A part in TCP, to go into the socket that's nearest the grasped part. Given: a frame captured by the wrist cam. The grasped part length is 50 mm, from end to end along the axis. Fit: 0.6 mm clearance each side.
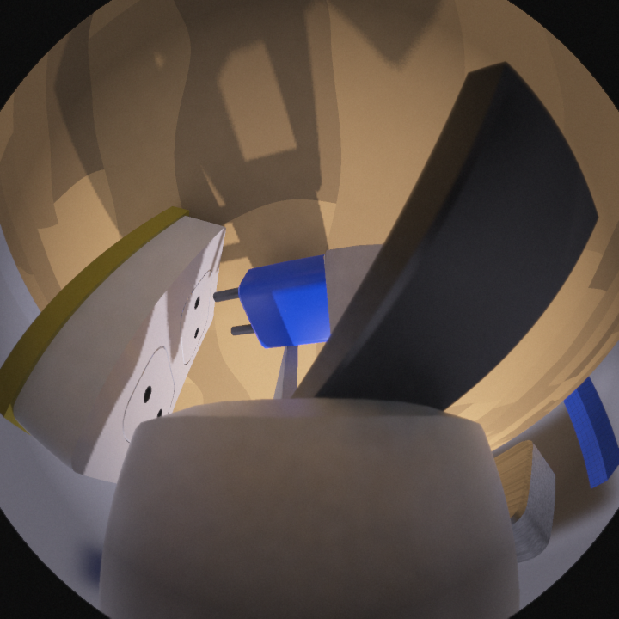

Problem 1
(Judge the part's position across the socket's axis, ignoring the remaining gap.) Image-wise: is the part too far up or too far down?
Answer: Too far up

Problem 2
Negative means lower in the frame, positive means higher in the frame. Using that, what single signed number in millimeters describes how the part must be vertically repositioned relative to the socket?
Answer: -5.3 mm

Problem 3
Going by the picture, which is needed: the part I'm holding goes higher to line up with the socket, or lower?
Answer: lower

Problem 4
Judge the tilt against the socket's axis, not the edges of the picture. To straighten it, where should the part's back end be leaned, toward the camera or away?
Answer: It should be leaned away from the camera.

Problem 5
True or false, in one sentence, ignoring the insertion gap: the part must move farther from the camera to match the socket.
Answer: False, it must not move farther from the camera.

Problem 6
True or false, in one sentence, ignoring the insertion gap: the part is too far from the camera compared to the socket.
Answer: True, it is too far from the camera.

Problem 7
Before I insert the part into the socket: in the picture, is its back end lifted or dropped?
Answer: Lifted

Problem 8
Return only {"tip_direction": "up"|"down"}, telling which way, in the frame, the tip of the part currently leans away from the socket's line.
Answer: {"tip_direction": "down"}

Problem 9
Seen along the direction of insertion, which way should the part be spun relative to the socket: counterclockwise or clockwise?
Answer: It should be spun counterclockwise.

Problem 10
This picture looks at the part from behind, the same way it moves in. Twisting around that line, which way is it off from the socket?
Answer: Clockwise.

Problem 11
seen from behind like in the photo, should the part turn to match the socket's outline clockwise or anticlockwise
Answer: anticlockwise
